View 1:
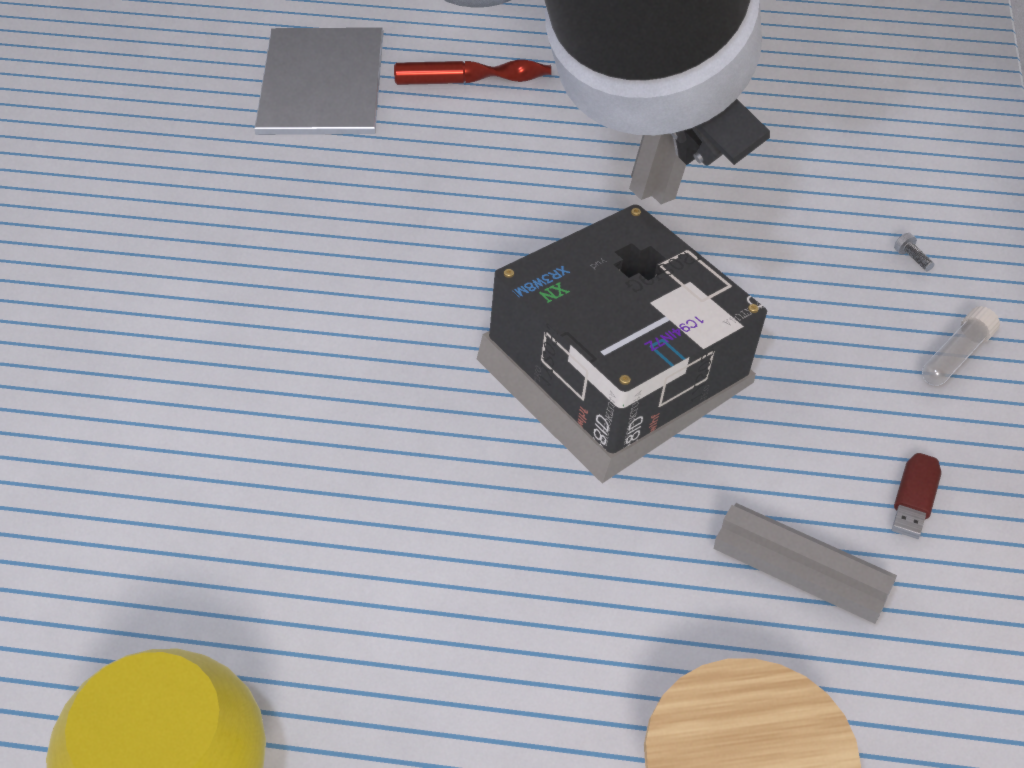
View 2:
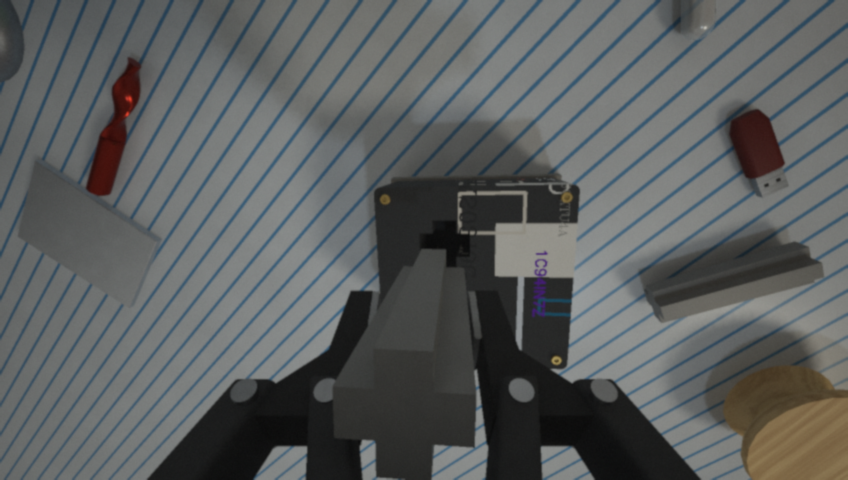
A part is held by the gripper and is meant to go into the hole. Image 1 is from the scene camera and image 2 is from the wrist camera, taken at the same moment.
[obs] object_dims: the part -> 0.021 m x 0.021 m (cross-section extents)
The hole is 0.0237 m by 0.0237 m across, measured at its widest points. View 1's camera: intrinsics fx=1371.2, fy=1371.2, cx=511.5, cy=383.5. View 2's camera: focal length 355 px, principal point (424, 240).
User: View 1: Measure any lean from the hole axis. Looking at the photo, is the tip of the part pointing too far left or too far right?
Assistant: It's pointing too far left.

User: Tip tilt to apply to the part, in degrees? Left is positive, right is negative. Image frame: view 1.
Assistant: -5°
